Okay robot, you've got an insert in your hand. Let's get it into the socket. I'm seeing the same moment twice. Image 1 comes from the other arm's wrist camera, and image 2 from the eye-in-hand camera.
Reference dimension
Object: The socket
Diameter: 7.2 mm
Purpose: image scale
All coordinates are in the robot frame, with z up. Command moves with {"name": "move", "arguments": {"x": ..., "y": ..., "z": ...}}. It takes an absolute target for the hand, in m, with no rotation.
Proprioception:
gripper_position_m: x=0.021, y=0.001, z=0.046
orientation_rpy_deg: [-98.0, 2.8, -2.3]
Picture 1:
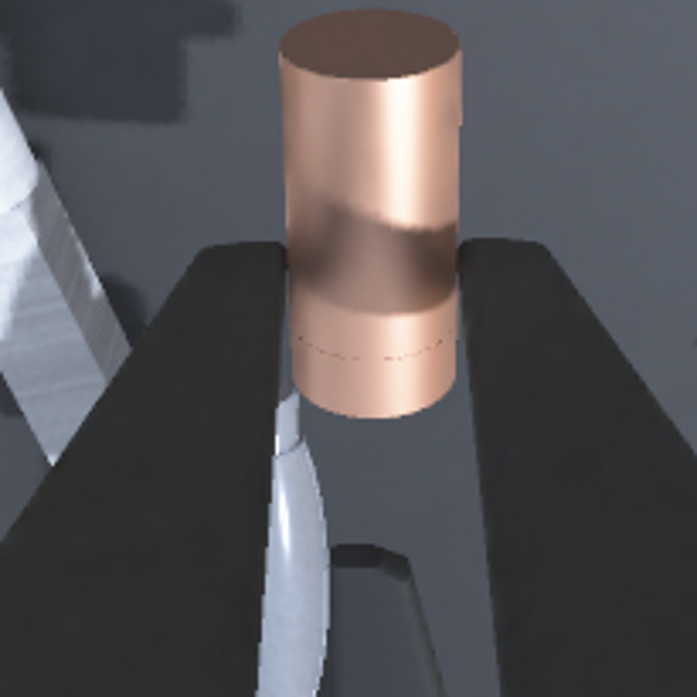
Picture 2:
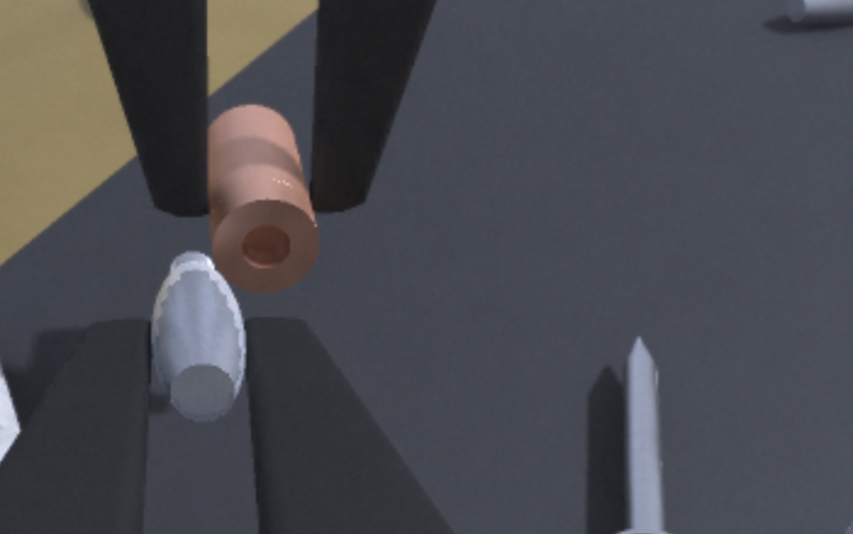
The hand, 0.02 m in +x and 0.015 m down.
{"name": "move", "arguments": {"x": 0.041, "y": 0.001, "z": 0.031}}
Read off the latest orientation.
[-98.0, 2.8, -2.3]
